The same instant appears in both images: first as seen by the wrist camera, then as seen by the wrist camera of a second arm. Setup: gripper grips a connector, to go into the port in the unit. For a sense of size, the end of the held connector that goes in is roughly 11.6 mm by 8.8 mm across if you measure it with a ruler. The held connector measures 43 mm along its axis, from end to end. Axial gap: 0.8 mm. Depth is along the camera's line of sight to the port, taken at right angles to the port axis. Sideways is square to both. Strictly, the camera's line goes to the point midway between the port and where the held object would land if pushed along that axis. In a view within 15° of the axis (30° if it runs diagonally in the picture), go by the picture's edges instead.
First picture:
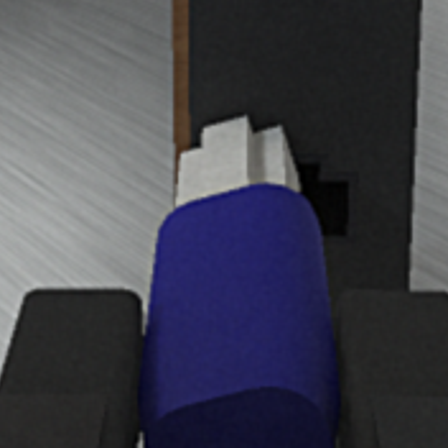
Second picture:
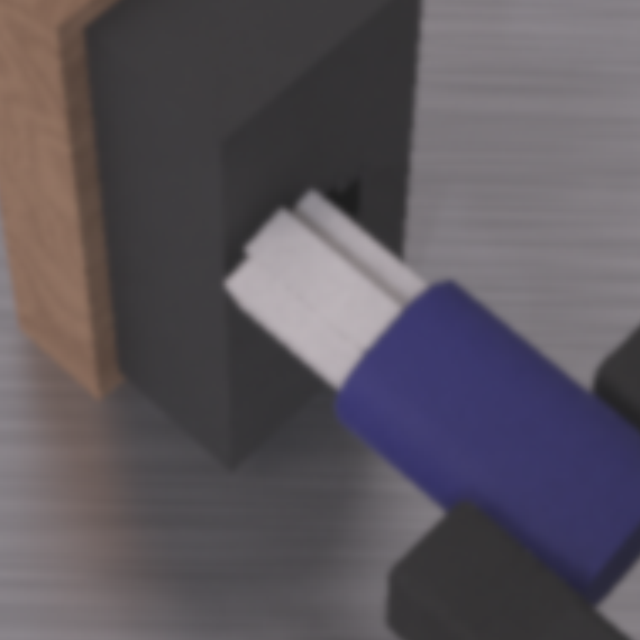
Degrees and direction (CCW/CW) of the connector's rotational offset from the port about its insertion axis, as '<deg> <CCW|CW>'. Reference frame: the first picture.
17 CCW
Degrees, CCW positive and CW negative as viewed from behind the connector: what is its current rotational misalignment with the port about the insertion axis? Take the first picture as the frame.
17°
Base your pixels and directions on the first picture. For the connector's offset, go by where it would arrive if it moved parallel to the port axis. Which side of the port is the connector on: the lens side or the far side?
the lens side
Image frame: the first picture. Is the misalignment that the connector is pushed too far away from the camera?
No
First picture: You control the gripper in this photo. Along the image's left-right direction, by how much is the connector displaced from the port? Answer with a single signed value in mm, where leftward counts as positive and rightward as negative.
+6.0 mm
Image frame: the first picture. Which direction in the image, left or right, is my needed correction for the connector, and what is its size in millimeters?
Right, 6.0 mm
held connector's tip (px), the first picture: (239, 164)
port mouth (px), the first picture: (295, 207)
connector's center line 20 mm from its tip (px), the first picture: (239, 271)
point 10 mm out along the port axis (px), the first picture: (299, 259)
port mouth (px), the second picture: (315, 232)
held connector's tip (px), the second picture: (274, 246)
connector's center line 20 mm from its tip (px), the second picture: (435, 383)
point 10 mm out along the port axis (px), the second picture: (393, 296)
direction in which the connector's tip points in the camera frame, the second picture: [-0.73, -0.58, 0.37]
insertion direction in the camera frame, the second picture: [-0.73, -0.58, 0.37]
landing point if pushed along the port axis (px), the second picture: (268, 241)
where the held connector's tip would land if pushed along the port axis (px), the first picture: (239, 161)
